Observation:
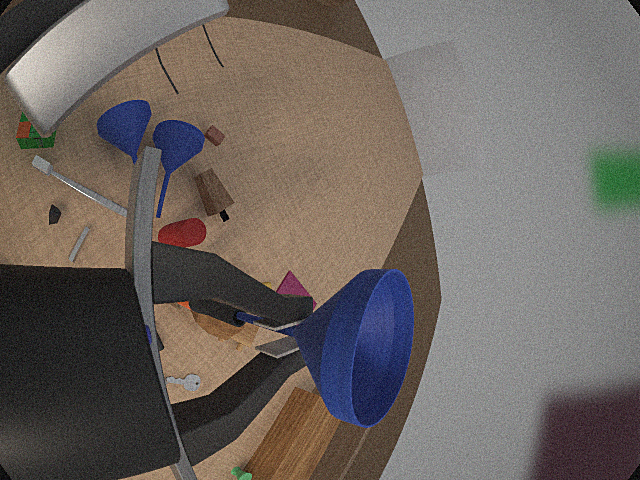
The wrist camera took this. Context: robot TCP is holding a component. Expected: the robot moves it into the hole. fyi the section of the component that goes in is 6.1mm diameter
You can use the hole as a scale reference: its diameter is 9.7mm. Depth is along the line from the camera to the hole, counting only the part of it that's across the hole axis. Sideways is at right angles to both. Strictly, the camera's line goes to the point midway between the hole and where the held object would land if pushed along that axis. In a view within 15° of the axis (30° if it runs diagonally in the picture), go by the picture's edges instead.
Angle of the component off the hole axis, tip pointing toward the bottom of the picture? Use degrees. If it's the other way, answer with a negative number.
0
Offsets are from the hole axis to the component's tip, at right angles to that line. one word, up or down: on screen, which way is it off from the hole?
up
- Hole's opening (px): (239, 317)
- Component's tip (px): (239, 315)
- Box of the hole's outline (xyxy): [233, 310, 245, 325]
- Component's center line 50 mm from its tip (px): (299, 332)
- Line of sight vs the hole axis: 36°
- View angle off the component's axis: 36°
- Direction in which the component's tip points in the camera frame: [-0.80, 0.06, 0.60]
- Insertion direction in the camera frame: [-0.80, 0.06, 0.60]
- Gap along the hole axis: 0.2 mm
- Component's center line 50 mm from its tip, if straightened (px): (299, 332)
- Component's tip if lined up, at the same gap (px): (239, 317)
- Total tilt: 0°
